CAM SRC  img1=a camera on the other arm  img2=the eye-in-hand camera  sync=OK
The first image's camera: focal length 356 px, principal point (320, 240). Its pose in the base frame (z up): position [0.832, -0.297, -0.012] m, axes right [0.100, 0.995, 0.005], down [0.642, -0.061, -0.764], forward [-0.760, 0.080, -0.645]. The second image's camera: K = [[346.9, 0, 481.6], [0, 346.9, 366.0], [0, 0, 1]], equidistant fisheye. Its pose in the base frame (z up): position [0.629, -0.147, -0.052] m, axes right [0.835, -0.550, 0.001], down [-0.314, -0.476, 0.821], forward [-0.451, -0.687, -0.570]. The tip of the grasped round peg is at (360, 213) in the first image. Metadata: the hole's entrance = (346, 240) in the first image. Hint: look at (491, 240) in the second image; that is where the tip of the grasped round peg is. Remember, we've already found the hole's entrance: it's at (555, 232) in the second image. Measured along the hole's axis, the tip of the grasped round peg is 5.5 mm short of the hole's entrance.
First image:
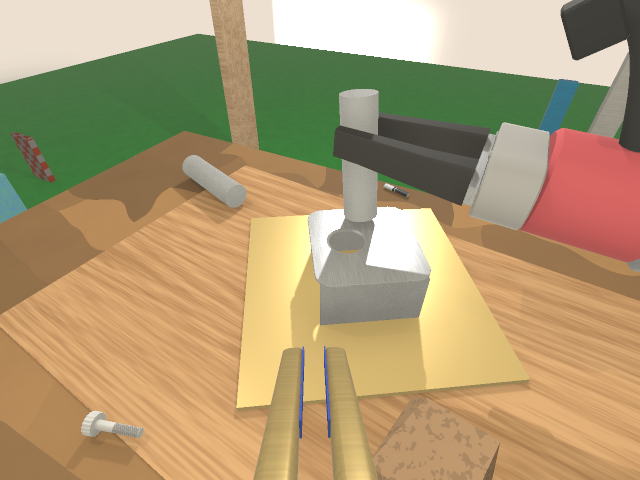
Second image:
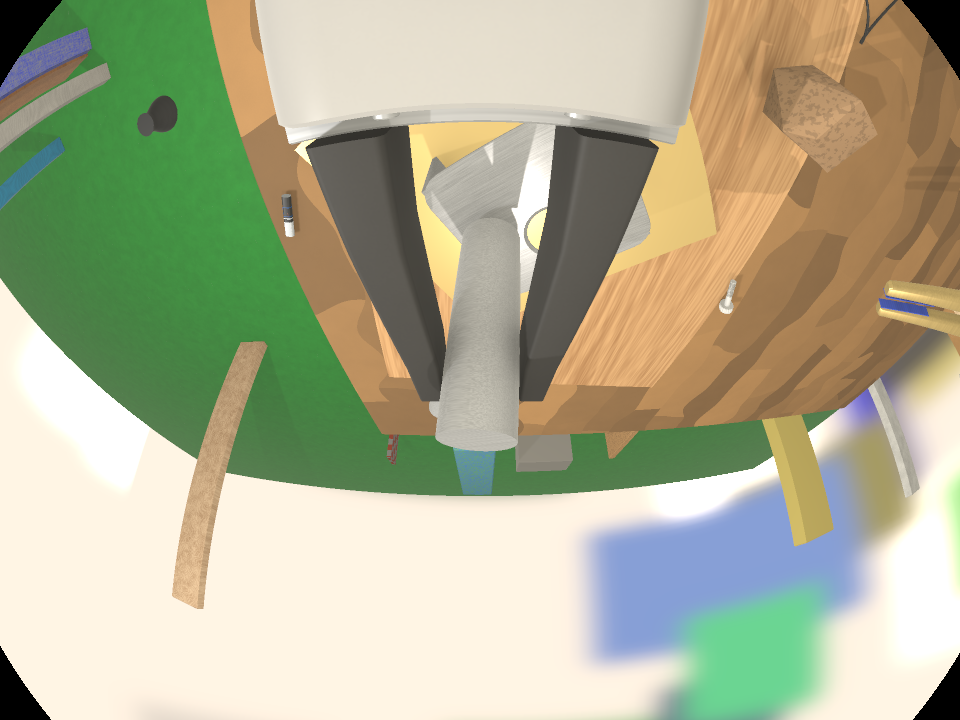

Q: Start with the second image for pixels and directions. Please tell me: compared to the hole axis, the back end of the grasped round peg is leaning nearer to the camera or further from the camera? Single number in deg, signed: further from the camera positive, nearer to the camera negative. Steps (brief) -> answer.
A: Leading end at (491, 240)
50 mm back along its center line: (485, 319)
If it were straight, that would be at (493, 309)
The difference has a component of 9.2 px further from the camera
At about 1.69 px/mm, that's 9.2 / 1.69 = 5.4 mm
Its back end leans asin(5.4 / 50) = 6° that way, so its leading end points nearer to the camera
So: 6
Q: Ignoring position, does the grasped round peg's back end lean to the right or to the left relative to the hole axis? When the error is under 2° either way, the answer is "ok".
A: left
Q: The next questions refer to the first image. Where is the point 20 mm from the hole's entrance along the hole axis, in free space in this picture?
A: (348, 221)
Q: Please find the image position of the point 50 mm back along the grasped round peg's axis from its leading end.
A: (359, 160)
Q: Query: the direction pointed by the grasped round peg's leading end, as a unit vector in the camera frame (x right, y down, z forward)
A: [0.08, 0.83, 0.55]
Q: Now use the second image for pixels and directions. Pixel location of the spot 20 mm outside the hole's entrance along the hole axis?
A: (562, 255)
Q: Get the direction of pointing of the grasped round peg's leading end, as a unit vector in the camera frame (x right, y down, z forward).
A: [0.07, -0.88, 0.46]
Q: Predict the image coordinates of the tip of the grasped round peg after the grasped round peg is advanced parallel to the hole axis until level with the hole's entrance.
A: (491, 234)
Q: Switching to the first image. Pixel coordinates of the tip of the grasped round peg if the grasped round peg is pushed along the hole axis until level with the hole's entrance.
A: (359, 218)
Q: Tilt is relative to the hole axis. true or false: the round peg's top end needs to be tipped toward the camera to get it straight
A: true
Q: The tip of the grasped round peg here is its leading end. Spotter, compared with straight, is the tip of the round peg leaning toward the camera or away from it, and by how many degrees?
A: Toward the camera, 6°
